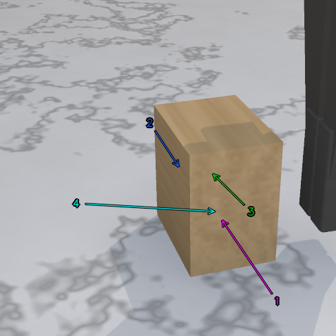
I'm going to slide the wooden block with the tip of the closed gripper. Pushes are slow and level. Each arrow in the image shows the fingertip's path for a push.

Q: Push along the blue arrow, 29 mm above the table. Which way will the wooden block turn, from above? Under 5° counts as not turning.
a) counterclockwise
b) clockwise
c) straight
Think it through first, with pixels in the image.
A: The push goes from (155, 131) to (178, 166).
In the image, it goes mostly down.
The center of mass is at (213, 181). Projected to the push's height, it's at (214, 172).
The push's line passes left of the center of mass.
Pushing down, left of the center of mass, turns it counterclockwise.
Answer: a
